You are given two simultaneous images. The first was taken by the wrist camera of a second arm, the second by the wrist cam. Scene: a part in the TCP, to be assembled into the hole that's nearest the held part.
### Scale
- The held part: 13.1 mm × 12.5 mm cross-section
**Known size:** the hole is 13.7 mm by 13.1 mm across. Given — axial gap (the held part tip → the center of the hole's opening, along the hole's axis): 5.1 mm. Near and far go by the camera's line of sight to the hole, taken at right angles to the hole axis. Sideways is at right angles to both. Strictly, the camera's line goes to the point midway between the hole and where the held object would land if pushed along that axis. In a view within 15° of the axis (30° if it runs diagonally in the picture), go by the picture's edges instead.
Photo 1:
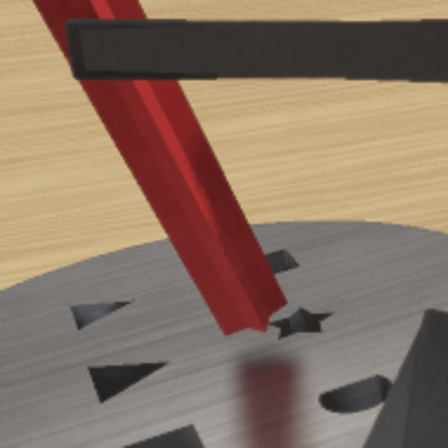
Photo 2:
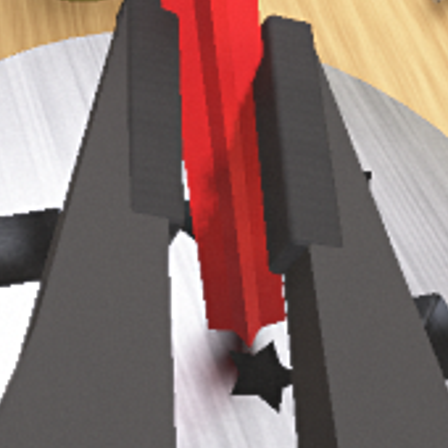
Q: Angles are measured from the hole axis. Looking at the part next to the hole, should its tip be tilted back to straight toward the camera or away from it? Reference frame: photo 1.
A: Its tip should be tilted back toward the camera.
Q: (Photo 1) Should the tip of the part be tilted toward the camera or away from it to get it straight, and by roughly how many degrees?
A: Toward the camera, 13°
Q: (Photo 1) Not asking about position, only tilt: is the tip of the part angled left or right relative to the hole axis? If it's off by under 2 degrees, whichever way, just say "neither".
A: right
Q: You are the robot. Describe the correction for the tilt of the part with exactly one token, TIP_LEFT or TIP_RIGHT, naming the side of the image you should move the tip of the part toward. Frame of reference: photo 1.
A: TIP_LEFT
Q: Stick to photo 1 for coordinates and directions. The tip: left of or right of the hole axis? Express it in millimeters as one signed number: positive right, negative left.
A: -8.2
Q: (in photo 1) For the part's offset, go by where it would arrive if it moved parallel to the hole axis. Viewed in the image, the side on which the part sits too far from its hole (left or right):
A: Left
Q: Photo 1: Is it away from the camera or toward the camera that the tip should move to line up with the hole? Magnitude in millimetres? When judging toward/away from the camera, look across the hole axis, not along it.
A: away, 2.3 mm
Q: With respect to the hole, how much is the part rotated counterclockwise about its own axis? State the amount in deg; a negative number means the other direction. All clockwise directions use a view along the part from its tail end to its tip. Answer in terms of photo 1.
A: -16
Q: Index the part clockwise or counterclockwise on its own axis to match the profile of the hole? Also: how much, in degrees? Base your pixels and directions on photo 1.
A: counterclockwise, 16 degrees
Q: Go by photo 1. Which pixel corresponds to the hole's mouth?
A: (300, 322)
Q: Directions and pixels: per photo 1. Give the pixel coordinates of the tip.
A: (253, 314)
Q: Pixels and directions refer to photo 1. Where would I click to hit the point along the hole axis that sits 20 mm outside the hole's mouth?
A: (278, 229)
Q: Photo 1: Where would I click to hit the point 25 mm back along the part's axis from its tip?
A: (198, 211)
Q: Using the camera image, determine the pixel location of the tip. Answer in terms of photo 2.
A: (245, 315)
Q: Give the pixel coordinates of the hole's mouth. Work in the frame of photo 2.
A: (263, 375)
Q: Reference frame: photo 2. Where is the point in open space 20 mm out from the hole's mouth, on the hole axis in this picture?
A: (287, 303)
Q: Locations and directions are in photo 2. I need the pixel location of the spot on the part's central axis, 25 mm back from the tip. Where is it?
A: (232, 203)
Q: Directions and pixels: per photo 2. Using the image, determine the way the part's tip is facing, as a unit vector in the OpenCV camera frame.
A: [0.12, 0.85, 0.51]
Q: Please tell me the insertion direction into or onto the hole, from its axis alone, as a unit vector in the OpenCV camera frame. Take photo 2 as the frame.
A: [-0.12, 0.77, 0.63]
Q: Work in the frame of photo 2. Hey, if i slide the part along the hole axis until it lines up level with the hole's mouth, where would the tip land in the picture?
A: (240, 332)
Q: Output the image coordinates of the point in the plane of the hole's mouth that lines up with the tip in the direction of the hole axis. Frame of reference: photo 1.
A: (259, 337)
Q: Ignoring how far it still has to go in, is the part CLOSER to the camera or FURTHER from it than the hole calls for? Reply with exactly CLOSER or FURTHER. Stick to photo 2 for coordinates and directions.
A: FURTHER
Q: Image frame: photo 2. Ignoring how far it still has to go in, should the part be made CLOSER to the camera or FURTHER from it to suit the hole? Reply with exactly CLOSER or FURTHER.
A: CLOSER
